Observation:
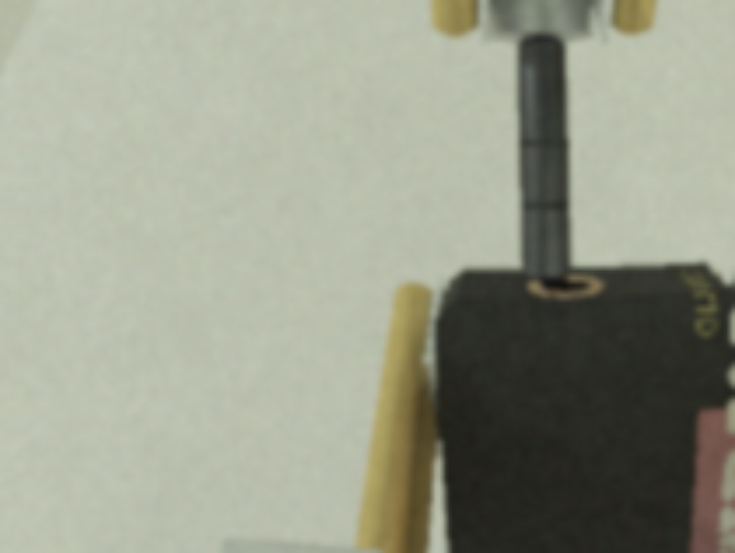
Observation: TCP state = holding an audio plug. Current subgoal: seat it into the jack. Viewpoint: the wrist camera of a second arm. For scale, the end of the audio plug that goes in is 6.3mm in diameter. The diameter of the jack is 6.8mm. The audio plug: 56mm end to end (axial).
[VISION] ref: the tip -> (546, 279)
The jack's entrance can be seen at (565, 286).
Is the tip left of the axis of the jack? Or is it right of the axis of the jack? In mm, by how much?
Left, 2.4 mm
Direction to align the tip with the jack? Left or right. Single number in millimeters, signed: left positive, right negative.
-2.4
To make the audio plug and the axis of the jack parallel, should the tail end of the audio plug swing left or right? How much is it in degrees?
Right, 1°
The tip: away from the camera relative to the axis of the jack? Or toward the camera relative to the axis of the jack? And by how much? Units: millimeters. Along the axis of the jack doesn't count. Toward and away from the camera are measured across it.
Toward, 4.4 mm
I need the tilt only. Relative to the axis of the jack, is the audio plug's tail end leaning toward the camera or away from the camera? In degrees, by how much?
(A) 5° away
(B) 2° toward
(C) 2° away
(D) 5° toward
A
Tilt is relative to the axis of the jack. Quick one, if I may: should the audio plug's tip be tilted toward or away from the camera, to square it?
Away
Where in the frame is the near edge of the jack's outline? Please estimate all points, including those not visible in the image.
(566, 293)
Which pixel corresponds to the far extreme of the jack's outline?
(565, 279)
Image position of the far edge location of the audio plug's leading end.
(547, 276)
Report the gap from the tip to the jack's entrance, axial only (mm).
2.2 mm
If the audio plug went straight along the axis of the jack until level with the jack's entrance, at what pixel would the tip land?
(547, 296)
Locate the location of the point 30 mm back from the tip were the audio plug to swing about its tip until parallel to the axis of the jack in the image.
(543, 36)
